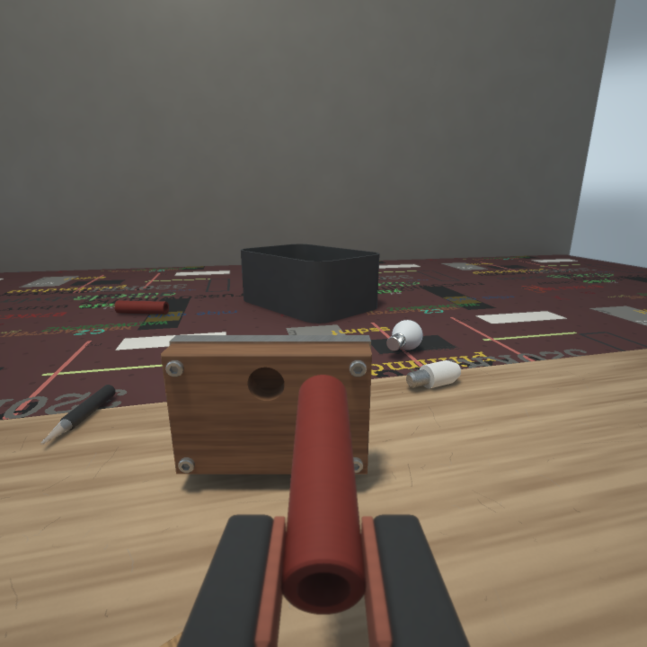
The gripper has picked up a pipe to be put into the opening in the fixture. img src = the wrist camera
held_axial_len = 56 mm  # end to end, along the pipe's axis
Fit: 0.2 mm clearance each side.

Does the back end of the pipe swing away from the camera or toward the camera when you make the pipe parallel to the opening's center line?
toward

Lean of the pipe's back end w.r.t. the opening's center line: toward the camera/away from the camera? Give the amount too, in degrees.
away, 7°

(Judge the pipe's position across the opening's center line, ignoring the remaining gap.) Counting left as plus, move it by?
19.4 mm

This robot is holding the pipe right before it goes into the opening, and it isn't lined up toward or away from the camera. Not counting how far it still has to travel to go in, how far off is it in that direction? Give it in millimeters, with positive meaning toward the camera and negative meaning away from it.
+18.4 mm

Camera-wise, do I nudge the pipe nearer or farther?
farther

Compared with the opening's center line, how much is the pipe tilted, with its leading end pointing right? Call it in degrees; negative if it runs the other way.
-1
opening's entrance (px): [266, 384]
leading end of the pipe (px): [322, 395]
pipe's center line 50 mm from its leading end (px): [323, 555]
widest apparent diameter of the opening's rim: 37 px
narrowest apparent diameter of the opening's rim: 33 px
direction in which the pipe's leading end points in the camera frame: [0.00, -0.41, 0.91]
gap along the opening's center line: 37.3 mm
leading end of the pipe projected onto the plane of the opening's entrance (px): [322, 349]
